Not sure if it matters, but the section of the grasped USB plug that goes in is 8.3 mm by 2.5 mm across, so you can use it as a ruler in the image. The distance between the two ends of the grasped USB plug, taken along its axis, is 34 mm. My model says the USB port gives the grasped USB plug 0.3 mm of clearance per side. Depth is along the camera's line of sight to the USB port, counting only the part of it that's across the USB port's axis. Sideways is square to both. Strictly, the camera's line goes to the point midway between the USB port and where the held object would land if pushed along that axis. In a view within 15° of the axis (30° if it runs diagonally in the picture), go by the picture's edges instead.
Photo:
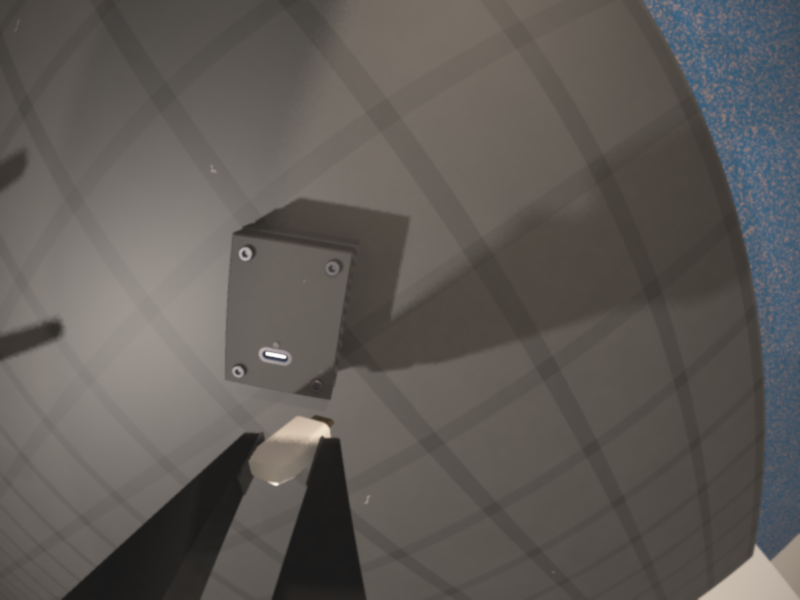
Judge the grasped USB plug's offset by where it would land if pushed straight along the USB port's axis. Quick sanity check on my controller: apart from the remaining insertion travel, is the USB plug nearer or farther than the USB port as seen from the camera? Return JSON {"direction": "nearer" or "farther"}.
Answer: {"direction": "farther"}
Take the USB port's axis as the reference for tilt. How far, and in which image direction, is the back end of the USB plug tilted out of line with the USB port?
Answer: 24.3° to the left
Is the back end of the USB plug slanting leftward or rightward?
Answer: It slants leftward.
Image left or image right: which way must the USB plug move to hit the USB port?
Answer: Image left
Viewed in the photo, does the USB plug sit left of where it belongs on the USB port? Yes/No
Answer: No
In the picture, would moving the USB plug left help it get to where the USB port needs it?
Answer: Yes
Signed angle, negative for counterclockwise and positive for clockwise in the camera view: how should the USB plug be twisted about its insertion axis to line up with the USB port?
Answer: 11.6°
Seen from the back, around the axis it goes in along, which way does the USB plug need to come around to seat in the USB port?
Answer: Clockwise
